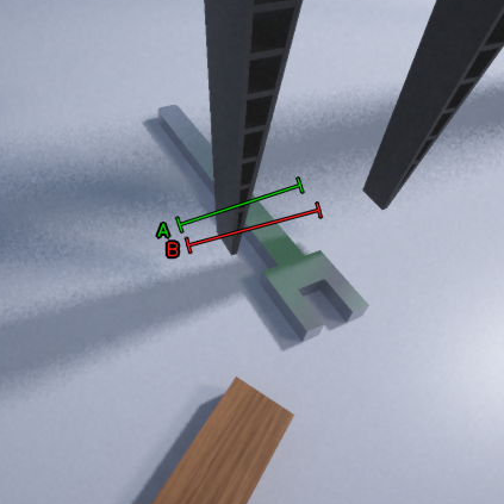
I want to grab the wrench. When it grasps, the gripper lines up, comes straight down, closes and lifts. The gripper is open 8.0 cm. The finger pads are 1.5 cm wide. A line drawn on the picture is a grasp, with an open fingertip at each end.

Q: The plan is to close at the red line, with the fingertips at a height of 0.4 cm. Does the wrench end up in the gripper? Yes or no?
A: Yes
